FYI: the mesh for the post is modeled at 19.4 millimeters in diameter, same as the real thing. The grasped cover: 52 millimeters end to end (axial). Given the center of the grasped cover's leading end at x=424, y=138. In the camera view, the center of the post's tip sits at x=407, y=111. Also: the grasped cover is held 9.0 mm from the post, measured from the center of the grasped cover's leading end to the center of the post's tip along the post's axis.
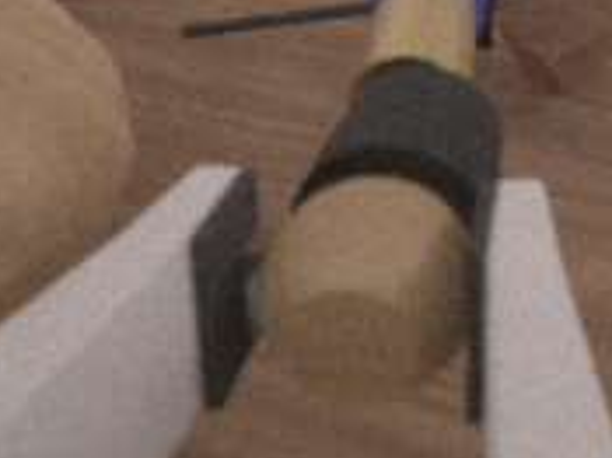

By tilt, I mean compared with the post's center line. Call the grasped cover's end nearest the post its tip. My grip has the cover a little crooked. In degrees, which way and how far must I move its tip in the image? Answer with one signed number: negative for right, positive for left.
5°
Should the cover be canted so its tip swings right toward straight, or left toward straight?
Left
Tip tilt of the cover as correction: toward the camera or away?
As correction, the tip should be tilted 4° toward the camera.
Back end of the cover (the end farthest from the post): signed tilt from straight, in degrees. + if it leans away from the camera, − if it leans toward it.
-4°
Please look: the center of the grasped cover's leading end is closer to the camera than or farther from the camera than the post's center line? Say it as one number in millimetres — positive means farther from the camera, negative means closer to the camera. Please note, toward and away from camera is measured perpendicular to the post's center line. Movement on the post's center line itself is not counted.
-0.7
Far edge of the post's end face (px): x=399, y=163
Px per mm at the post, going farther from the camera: 5.6
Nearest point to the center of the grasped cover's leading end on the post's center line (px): x=402, y=138
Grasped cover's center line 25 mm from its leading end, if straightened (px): x=410, y=231
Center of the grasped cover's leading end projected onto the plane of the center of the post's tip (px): x=428, y=111
